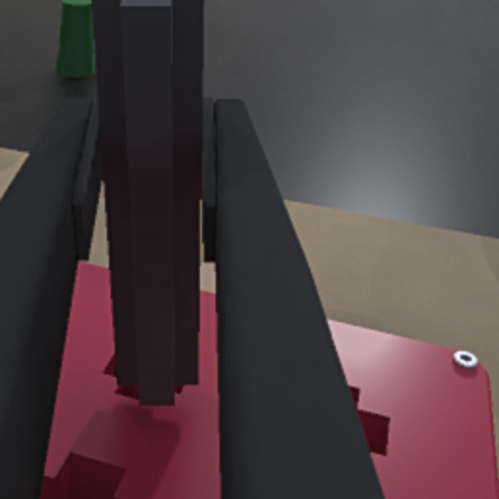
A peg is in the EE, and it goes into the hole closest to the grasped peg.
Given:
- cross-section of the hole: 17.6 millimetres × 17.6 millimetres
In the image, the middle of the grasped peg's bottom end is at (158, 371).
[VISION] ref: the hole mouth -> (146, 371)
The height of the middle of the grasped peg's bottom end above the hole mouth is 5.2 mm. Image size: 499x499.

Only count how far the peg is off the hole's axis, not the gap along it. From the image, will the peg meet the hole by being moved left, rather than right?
Yes
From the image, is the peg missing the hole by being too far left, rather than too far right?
No
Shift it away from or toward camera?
Away
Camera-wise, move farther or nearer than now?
Farther
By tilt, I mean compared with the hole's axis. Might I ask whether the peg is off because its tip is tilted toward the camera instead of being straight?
No
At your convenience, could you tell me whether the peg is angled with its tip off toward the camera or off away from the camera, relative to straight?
Away
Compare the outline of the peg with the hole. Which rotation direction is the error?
Counterclockwise
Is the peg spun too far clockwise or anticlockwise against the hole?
anticlockwise
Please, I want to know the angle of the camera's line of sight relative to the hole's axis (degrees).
51
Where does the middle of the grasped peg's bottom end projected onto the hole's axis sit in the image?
(148, 351)
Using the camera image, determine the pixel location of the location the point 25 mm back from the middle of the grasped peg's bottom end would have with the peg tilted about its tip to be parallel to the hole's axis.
(166, 265)
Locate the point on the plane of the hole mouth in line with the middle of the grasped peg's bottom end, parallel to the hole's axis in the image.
(156, 391)
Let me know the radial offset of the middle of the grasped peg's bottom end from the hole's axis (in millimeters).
6.5
